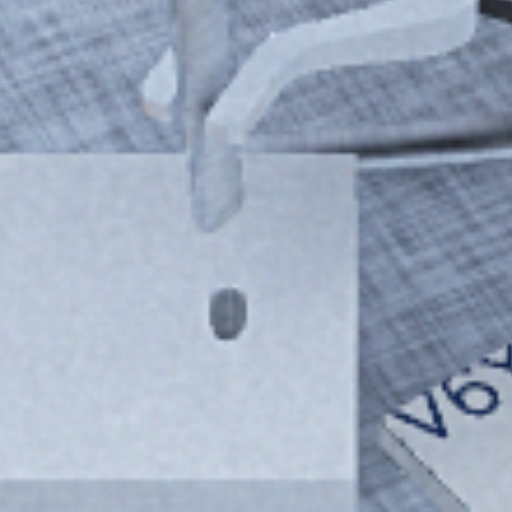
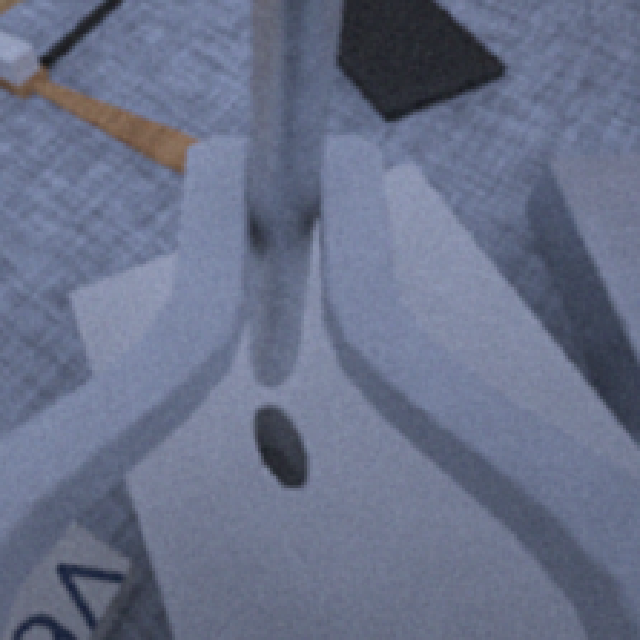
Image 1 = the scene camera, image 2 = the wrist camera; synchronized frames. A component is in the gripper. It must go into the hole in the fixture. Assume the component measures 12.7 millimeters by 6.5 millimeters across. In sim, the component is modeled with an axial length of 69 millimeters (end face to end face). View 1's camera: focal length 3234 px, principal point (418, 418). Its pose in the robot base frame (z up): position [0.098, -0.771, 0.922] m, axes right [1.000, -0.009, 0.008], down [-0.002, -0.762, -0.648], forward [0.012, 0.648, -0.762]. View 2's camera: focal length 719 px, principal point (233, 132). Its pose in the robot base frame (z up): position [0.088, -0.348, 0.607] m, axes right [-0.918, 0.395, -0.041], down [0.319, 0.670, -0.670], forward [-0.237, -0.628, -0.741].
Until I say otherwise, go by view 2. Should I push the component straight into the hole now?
Not yet. Turn the component 32° anticlockwise, as seen from its tail end. Shift the component 1.0 mm to the right and 2.8 mm nearer to the camera. Then guide it straight in.
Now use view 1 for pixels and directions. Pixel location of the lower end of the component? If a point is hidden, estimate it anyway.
(219, 212)
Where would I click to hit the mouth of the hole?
(227, 311)
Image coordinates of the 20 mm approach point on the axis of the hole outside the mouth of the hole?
(223, 234)
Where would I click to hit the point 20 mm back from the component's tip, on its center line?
(210, 128)
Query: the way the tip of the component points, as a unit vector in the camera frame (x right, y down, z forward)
[0.03, 0.65, 0.76]
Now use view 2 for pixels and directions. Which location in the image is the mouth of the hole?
(280, 445)
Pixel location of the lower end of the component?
(274, 341)
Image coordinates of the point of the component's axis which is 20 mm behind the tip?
(280, 251)
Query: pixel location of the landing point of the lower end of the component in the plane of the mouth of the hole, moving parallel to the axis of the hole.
(274, 426)
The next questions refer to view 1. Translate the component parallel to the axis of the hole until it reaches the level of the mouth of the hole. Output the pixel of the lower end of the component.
(225, 323)
